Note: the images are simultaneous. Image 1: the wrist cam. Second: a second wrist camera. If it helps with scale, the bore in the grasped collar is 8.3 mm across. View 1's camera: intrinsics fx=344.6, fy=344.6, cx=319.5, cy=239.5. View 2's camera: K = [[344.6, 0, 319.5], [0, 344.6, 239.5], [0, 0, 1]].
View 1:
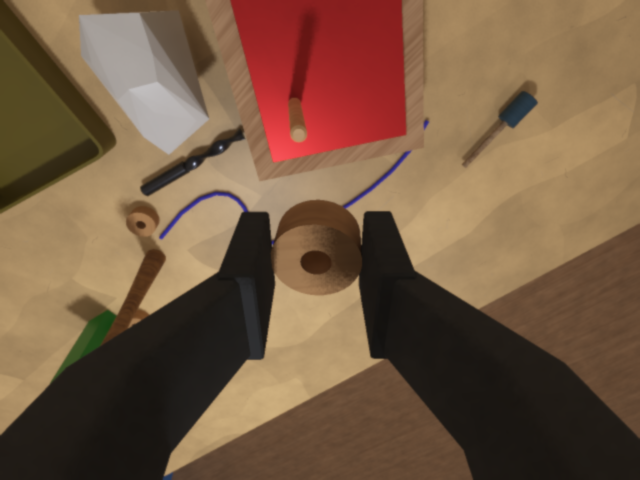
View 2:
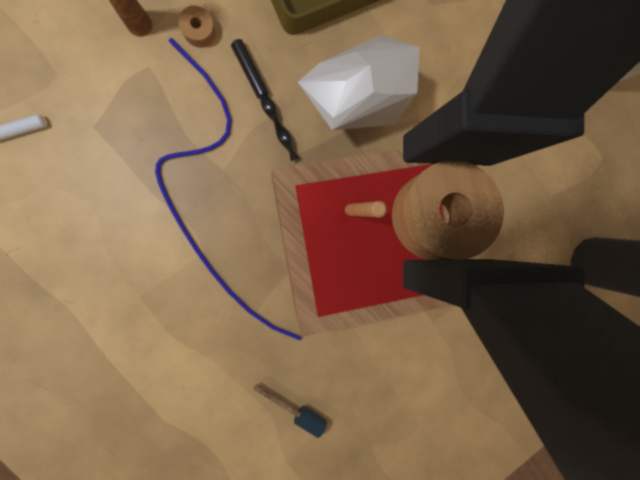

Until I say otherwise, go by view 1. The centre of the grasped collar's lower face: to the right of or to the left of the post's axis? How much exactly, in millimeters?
1.5 mm right
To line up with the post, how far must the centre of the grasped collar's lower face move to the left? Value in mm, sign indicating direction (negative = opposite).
1.5
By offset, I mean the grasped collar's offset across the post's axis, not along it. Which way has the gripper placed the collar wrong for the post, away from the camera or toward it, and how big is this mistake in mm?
Away from the camera, 8.3 mm.
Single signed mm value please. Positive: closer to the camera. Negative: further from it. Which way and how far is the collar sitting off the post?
-8.3
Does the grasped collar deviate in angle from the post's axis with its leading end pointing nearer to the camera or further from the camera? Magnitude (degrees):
2° nearer
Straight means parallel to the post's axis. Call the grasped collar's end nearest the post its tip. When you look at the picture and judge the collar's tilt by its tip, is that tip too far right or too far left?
The tip is too far right.
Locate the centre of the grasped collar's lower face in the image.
(318,235)
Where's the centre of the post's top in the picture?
(298,134)
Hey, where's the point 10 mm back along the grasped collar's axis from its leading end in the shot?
(316,256)
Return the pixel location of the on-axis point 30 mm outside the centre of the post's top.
(302,157)
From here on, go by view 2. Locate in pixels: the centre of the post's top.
(379,209)
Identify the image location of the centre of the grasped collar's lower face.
(434,216)
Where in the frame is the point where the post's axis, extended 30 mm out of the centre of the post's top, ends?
(403,208)
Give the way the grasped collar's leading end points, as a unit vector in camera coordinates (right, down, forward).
[-0.09, 0.07, 0.99]
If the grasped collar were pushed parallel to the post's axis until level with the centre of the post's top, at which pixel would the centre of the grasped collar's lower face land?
(363,214)
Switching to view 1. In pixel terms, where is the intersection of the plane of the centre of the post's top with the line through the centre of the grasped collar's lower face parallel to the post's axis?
(304,151)
